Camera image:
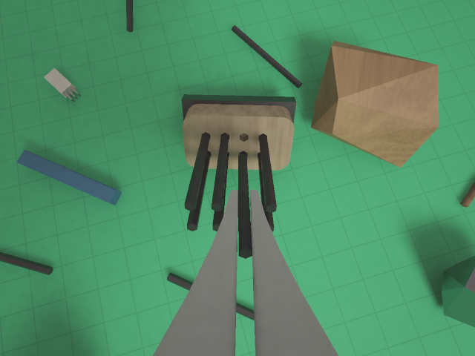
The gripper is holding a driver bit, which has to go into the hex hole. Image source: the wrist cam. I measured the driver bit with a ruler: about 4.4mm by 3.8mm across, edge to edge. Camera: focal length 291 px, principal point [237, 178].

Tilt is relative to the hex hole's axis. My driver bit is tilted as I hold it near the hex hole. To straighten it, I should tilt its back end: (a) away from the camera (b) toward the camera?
a
